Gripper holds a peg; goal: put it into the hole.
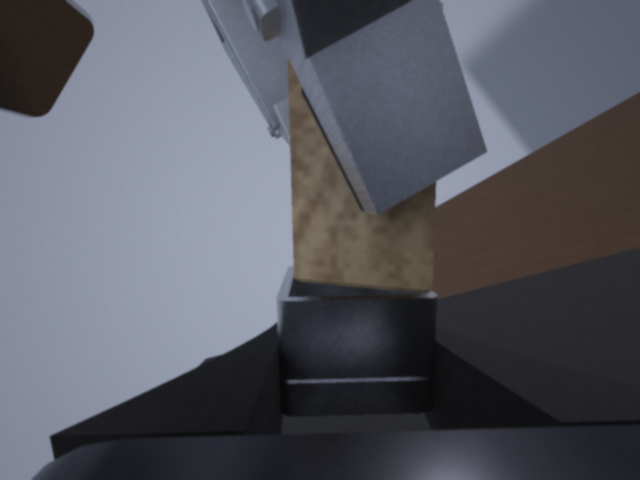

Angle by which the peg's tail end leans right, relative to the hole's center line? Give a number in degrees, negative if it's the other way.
0.0
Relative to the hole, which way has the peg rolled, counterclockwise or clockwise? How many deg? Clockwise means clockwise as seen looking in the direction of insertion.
clockwise, 22.9°
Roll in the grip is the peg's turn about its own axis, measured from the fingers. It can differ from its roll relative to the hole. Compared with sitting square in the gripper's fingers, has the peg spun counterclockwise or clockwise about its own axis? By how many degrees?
clockwise, 29.3°
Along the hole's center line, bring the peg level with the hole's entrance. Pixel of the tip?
(368, 281)
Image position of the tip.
(368, 272)
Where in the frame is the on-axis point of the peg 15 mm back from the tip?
(369, 223)
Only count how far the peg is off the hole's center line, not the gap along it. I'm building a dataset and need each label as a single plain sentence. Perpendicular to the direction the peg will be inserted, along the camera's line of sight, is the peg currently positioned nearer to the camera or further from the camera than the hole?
It is positioned nearer to the camera.
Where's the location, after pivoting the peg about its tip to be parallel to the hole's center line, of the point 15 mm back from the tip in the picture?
(369, 223)
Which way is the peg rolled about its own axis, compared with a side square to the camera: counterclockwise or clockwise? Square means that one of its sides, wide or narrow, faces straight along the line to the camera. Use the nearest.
clockwise
